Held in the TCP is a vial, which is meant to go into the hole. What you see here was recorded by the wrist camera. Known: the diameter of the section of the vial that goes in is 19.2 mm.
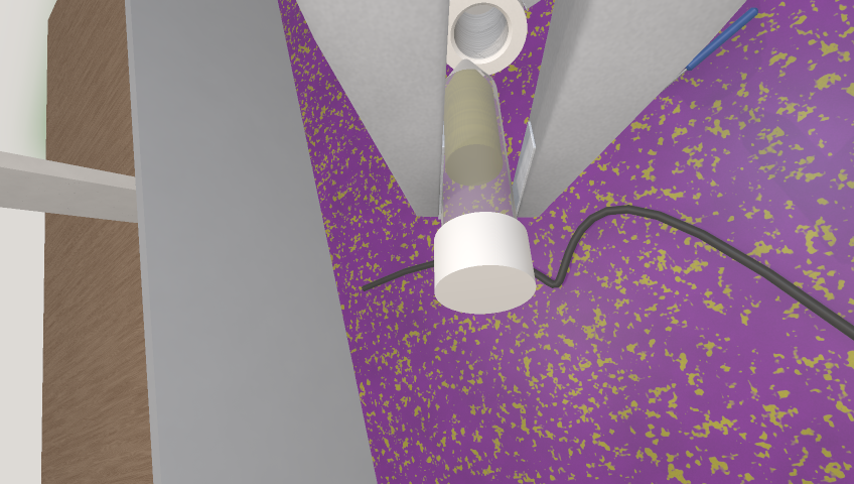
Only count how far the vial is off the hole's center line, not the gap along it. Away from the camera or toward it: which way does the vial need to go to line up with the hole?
away

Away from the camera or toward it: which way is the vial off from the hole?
toward

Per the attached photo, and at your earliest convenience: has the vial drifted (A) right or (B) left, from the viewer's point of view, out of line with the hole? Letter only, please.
B

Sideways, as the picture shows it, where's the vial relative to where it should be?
Too far left

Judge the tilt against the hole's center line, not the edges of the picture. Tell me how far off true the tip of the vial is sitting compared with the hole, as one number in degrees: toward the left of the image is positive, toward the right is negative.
2°

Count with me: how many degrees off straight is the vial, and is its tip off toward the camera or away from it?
2 degrees, toward the camera.
